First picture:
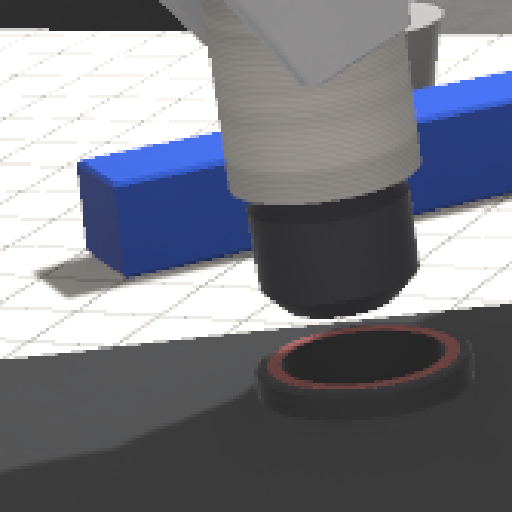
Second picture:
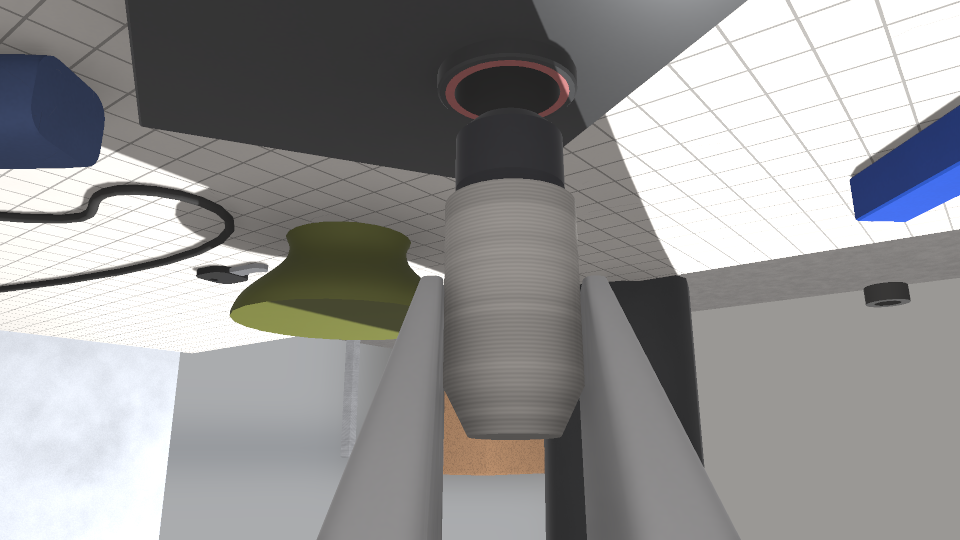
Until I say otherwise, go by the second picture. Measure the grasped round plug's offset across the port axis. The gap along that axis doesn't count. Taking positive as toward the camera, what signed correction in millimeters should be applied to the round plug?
-2 mm
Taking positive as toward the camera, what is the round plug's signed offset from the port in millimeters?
+2 mm
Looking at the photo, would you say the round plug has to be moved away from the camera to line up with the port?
Yes
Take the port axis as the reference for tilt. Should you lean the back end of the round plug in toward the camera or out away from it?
away
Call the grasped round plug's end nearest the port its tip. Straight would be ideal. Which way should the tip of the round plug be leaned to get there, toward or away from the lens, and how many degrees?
Toward the lens, 3°
